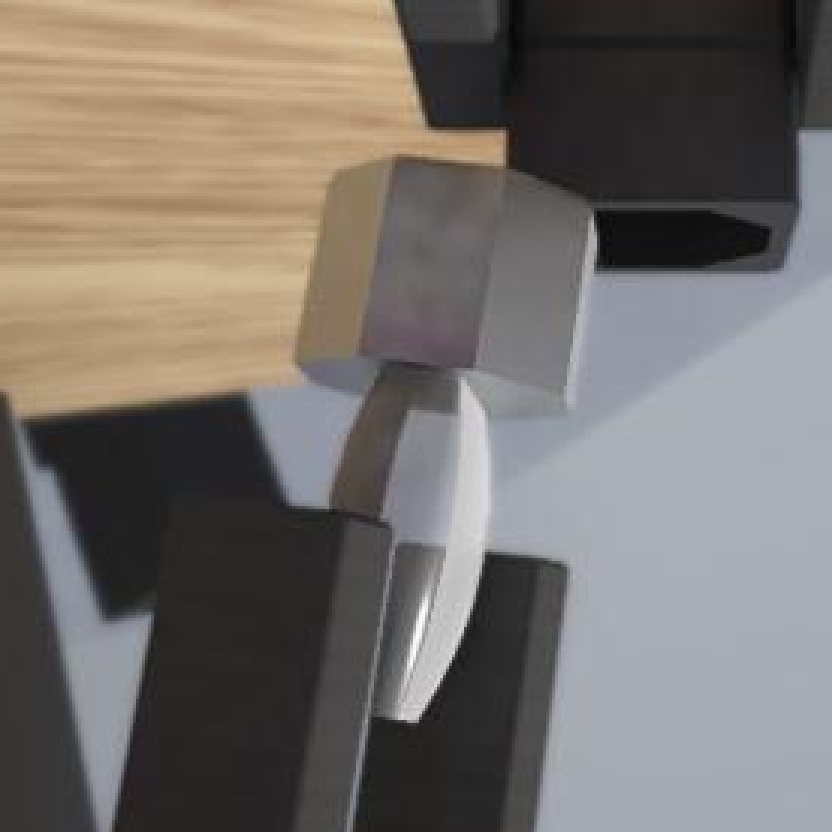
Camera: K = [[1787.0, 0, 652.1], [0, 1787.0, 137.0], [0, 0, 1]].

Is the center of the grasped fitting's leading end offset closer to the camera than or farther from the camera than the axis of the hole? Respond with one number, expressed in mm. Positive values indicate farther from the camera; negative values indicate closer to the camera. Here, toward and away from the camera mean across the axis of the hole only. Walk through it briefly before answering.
Leading end at [468, 199], hole at [652, 240]
Gap along the axis ≈ 1.4 mm
Pushed straight in, it lands at [468, 181]
Its miss has a component of 56.1 px closer to the camera
Scale that way ≈ 3.2 px/mm
Offset = 56.1 / 3.2 = 17.5 mm
Answer: -17.5
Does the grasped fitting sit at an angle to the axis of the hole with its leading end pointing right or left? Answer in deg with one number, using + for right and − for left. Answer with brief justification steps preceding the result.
Leading end at [468, 199]
30 mm back along its center line: [402, 584]
If it were straight, that would be at [455, 588]
The difference has a component of 52.7 px left
At about 13.57 px/mm, that's 52.7 / 13.57 = 3.9 mm
Its back end leans asin(3.9 / 30) = 7° that way, so its leading end points right
Answer: 7
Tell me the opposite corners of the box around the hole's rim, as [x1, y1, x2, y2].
[533, 208, 771, 268]
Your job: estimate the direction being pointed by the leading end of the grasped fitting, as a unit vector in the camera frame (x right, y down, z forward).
[0.13, -0.94, 0.32]
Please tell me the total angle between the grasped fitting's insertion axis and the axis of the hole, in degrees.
7 deg
